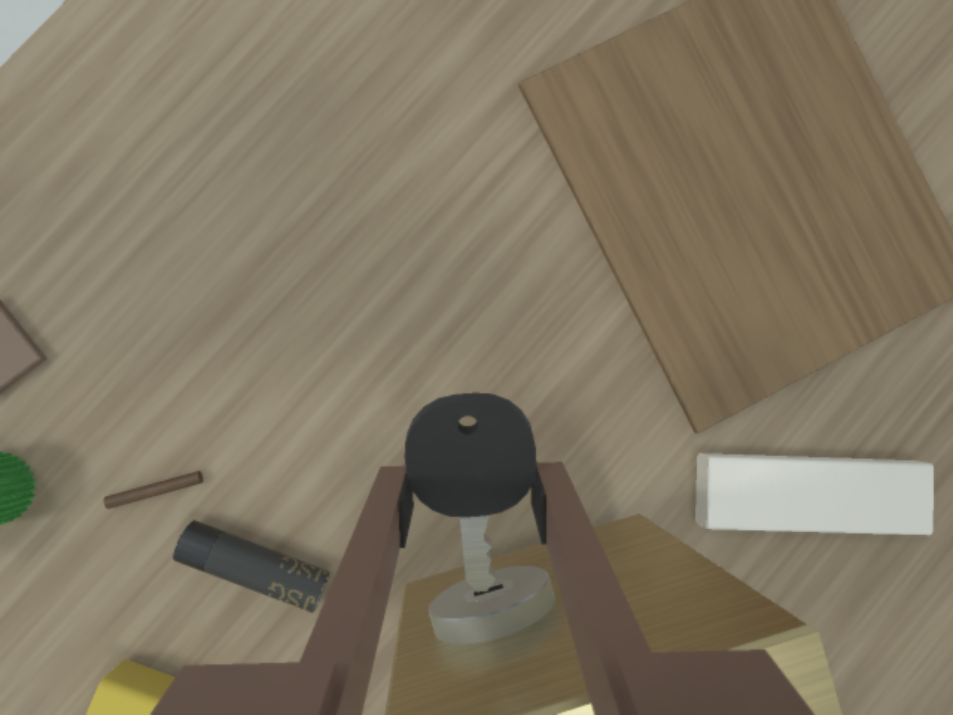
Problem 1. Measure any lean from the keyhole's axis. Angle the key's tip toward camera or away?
toward
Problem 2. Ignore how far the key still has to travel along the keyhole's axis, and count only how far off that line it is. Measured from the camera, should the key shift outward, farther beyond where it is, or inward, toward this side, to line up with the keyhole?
Outward
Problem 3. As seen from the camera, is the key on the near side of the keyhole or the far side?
near
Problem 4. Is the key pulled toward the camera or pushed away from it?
pulled
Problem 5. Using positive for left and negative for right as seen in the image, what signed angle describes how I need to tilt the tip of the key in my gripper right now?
-9°
